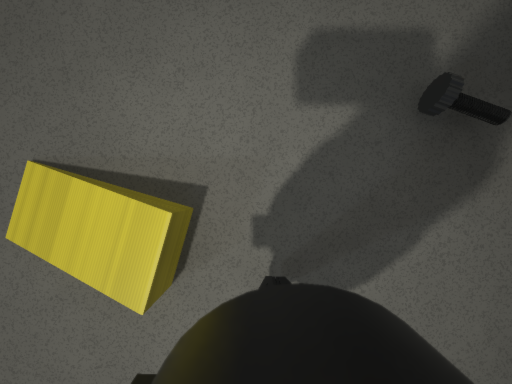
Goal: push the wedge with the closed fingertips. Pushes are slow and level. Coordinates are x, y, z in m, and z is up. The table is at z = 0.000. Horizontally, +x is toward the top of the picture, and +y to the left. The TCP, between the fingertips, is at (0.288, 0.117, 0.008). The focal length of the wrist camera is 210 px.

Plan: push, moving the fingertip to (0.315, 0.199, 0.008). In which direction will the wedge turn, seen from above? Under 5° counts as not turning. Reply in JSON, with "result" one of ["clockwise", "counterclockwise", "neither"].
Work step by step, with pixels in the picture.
The push goes from (275, 284) to (149, 241).
In the picture, it goes mostly left.
The center of mass is at (111, 232). Projected to the push's height, it's at (116, 231).
The push's line passes through the center of mass.
Pushing left, through the center of mass, slides it with almost no turn.
Answer: {"result": "neither"}
